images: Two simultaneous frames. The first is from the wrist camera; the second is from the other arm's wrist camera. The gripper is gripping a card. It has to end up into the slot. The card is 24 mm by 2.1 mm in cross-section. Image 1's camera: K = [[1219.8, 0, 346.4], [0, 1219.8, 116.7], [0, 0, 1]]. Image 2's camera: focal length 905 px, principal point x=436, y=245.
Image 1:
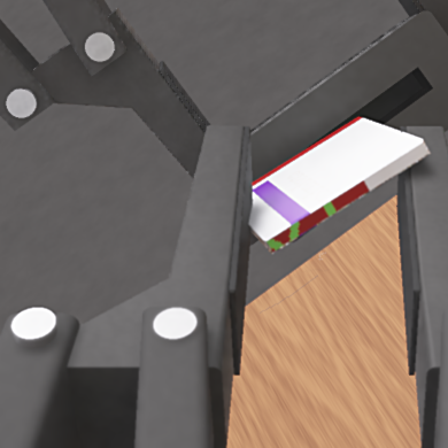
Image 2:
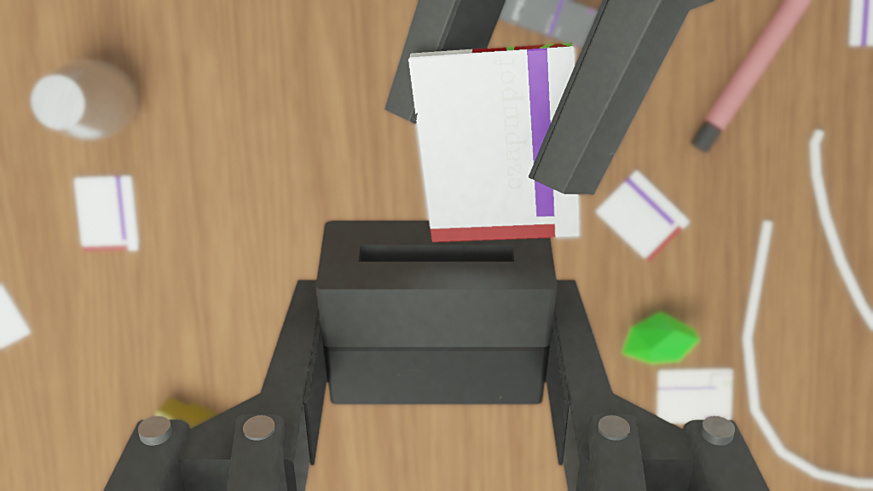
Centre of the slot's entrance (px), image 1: x=358, y=126
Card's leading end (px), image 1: x=295, y=163
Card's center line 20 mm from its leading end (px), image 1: x=326, y=182
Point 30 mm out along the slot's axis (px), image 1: x=376, y=133
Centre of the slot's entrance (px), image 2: x=436, y=253
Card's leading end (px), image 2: x=505, y=236
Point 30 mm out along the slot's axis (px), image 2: x=436, y=101
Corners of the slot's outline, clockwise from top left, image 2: x=360, y=245, x=512, y=245, x=514, y=261, x=358, y=261
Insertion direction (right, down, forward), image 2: [0.00, 0.75, 0.66]
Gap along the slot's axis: 5.0 mm
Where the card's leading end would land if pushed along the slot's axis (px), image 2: x=503, y=259
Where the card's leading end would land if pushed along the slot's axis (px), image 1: x=294, y=161
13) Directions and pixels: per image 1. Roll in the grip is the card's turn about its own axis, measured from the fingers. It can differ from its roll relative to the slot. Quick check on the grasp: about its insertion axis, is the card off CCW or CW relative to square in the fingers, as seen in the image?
CCW
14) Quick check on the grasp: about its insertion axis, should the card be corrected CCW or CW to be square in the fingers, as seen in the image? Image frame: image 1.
CW
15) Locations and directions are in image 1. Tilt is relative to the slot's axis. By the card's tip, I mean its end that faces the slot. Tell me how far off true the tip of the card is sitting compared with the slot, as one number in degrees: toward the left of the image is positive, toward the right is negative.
11°
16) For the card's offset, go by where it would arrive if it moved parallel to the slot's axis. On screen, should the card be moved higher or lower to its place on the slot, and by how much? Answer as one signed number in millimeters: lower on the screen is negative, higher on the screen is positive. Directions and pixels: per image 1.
+5.4 mm
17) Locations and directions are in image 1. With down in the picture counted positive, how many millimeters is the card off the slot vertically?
5.4 mm
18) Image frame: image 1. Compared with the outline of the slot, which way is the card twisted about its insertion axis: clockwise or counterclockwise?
It's twisted clockwise.
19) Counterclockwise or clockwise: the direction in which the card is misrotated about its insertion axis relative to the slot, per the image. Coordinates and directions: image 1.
clockwise
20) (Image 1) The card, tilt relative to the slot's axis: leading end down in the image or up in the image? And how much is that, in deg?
Up, 4 deg
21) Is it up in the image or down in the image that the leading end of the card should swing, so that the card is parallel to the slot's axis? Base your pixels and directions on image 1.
Down
